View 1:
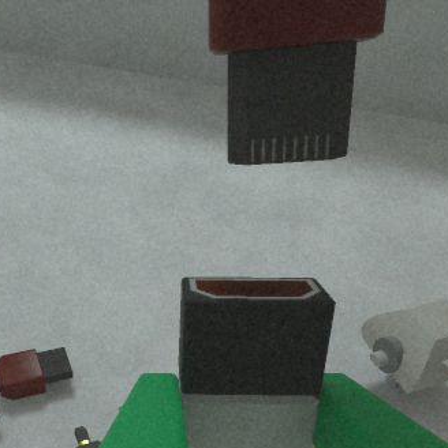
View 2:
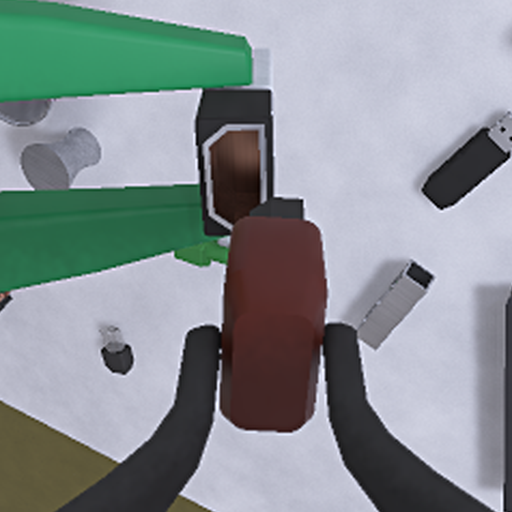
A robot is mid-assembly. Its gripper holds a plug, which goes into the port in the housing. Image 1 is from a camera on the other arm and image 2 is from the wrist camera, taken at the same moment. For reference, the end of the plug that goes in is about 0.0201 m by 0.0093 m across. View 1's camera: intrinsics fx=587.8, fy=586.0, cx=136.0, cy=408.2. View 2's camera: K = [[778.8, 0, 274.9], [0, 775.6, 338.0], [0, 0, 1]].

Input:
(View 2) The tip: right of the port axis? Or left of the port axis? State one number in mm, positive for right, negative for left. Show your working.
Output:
Tip at x=273, y=248, port at x=236, y=179
Gap along the axis ≈ 20.9 mm
Pushed straight in, it lands at x=273, y=200
Its miss has a component of 38.4 px right
Scale that way ≈ 4.9 px/mm
Offset = 38.4 / 4.9 = 7.8 mm
Final answer: +7.8
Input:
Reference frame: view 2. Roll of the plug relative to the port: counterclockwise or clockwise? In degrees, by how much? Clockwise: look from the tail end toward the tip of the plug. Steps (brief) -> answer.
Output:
Across its tip, its midline runs from x=247, y=246 to x=298, y=250
Matched to the port, that would run from x=247, y=249 to x=298, y=248
So it's rolled about 5° clockwise
Final answer: clockwise, 5°
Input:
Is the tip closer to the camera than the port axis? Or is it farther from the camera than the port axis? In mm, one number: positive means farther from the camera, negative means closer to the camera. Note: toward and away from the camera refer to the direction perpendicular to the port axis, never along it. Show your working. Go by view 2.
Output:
View 2: tip at x=273, y=248, port at x=236, y=179
View 1: tip at x=286, y=159, port at x=254, y=288
Let g be the gap along the axis, d the offset away from view 2's camera, and s the offset to the right in view 2
s ≈ 7.8 mm
In view 2 it looks 11.6 mm out along the axis: 0.4 g + 0.91 d - 0.06 s = 11.6
In view 1 it looks 22.3 mm out along the axis: 0.96 g + 0.02 d + 0.28 s = 22.3
Solving: g = 20.9 mm, d = 4.1 mm
Final answer: +4.1
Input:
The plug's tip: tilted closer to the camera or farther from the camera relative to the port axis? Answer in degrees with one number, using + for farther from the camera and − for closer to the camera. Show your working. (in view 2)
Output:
Tip at x=273, y=248
30 mm back along its center line: x=271, y=330
If it were straight, that would be at x=272, y=342
The difference has a component of 11.8 px closer to the camera
At about 5.4 px/mm, that's 11.8 / 5.4 = 2.2 mm
Its tail end leans asin(2.2 / 30) = 4° that way, so its tip points farther from the camera
Final answer: +4
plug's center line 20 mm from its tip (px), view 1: x=292, y=24
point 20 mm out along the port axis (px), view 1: x=265, y=169
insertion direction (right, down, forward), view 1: [0.00, 0.88, 0.48]
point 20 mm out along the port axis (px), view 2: x=231, y=224
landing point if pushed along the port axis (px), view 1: x=273, y=277
